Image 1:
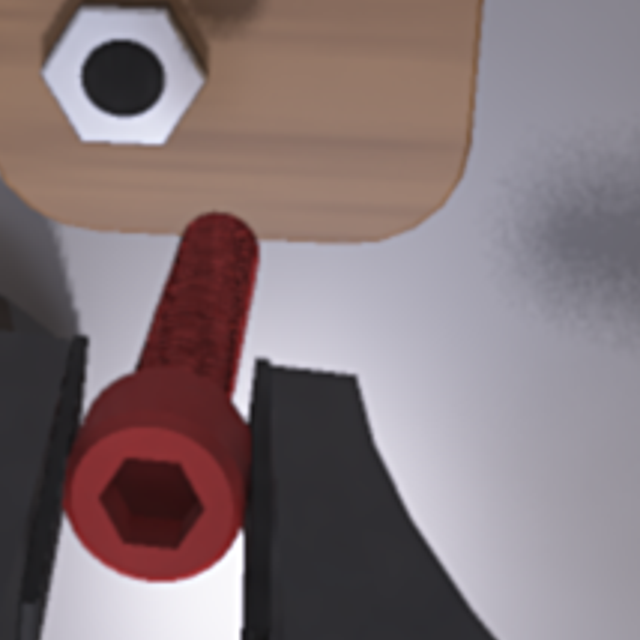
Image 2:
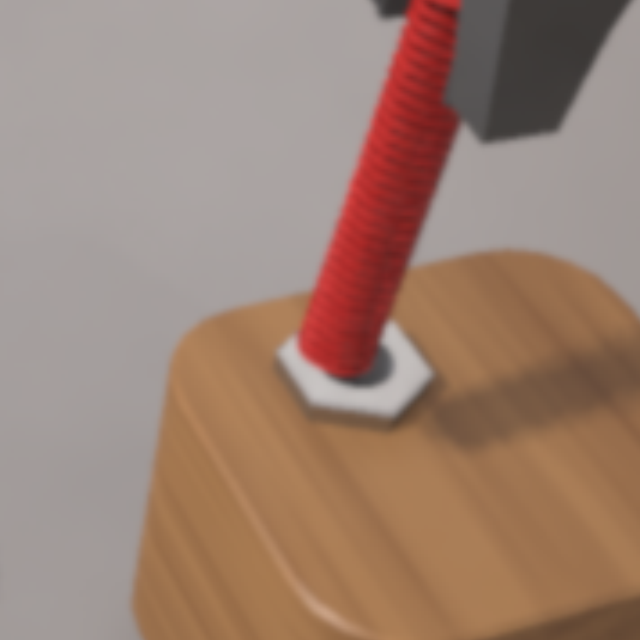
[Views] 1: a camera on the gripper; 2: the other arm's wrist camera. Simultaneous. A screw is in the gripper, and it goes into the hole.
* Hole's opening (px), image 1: (122, 78)
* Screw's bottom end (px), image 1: (219, 250)
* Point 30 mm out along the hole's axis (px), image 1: (92, 218)
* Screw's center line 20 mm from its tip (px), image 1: (197, 333)
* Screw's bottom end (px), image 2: (333, 353)
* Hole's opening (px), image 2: (355, 360)
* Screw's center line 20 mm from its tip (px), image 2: (394, 184)
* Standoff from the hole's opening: 14.1 mm
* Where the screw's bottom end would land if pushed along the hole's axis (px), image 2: (309, 450)
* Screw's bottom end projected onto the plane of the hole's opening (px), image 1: (224, 182)
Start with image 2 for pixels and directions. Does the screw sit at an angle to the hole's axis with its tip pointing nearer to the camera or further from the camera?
Nearer
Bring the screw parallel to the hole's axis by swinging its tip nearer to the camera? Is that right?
No
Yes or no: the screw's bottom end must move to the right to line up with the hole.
Yes
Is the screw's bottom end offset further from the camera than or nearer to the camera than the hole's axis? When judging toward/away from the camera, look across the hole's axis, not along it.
Nearer
